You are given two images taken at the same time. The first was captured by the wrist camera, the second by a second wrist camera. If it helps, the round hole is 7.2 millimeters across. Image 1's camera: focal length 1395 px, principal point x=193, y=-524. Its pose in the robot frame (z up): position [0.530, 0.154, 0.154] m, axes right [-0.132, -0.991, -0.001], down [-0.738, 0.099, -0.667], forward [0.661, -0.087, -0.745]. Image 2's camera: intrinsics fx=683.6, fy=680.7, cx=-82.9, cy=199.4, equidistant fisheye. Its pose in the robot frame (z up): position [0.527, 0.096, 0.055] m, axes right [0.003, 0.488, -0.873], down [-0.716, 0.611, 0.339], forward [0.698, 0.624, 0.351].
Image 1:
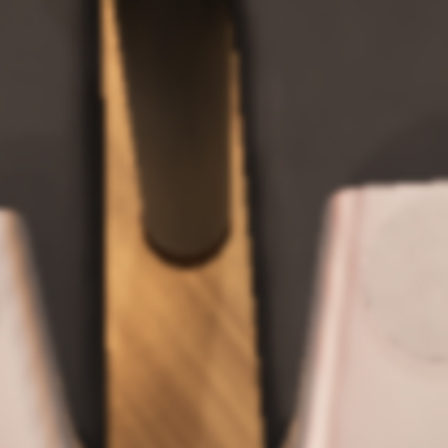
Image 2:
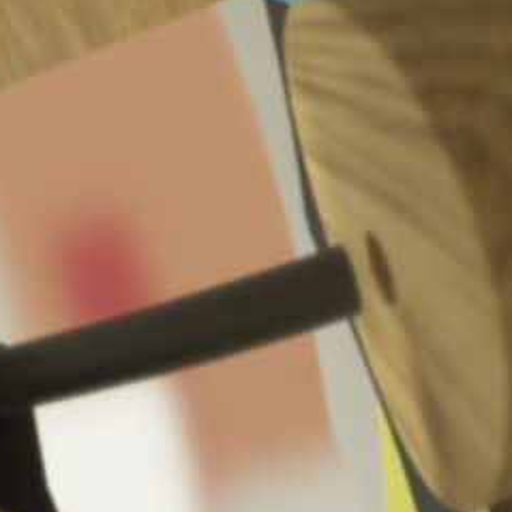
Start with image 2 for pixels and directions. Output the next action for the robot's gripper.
It's lined up and straight, so push it straight in.
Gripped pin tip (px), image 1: x=186, y=204
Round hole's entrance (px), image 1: x=186, y=216
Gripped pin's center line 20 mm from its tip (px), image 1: x=178, y=101
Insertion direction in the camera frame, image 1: [0.00, 0.67, 0.74]
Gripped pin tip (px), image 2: x=350, y=279
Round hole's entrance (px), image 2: x=380, y=268
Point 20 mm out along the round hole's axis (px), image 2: x=177, y=342
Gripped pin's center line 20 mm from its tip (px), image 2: x=144, y=344
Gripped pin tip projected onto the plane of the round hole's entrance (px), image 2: x=379, y=267
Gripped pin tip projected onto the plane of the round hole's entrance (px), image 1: x=186, y=215

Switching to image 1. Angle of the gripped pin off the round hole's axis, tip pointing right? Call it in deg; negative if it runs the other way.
1
